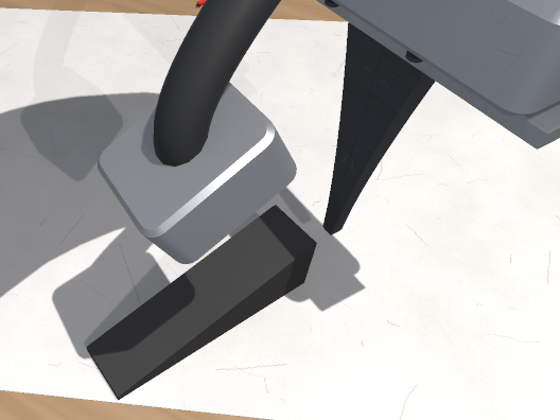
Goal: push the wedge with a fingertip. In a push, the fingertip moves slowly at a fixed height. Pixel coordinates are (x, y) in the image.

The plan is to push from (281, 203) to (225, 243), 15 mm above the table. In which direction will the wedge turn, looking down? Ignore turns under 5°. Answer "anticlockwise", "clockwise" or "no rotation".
no rotation
